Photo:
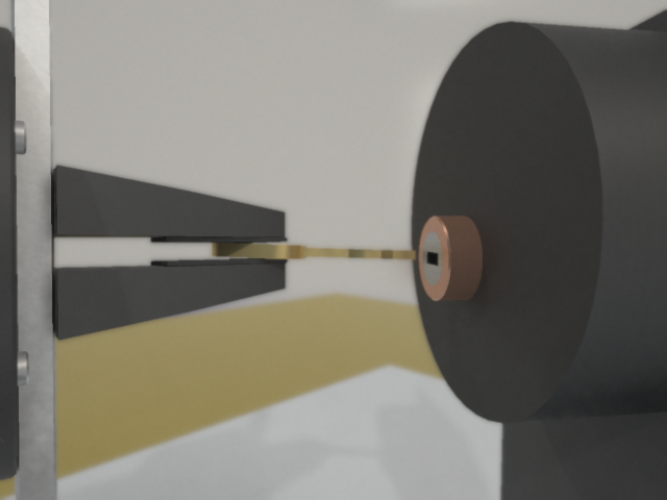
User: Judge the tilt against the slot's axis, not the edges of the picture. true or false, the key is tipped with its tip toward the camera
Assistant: true

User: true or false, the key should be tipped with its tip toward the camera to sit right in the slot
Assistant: false

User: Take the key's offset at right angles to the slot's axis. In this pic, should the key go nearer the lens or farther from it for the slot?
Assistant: Nearer

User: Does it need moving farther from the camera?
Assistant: No.

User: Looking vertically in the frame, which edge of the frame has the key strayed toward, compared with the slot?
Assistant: The top edge

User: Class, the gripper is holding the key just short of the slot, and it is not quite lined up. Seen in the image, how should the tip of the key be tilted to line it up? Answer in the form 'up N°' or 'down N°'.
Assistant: up 2°
